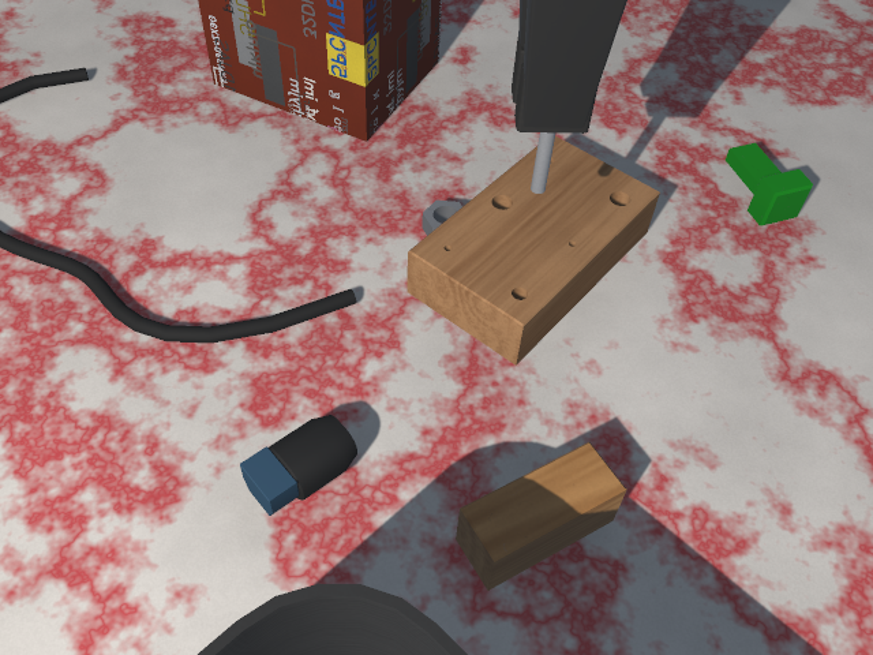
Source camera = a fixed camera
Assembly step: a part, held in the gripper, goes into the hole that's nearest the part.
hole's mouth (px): [519, 293]

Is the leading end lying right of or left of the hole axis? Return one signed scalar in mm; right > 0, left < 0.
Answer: 0
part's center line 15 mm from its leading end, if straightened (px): [544, 151]

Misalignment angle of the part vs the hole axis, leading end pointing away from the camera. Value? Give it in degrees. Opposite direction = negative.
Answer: 0.0
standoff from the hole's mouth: 47 mm
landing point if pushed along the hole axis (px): [519, 292]
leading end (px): [537, 190]
